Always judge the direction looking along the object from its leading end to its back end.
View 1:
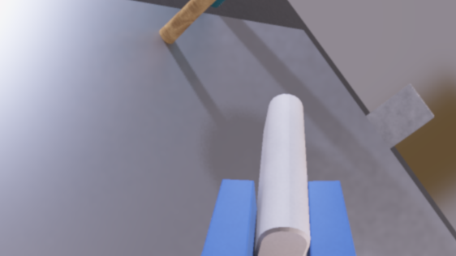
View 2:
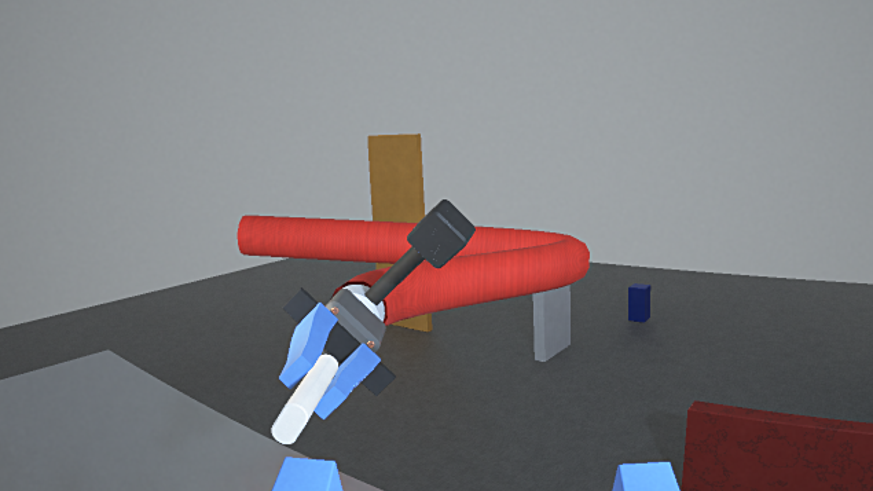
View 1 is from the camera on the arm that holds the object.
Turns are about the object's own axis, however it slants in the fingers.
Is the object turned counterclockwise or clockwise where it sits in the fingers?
Counterclockwise
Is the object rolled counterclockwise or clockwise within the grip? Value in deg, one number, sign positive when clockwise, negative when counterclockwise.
-11
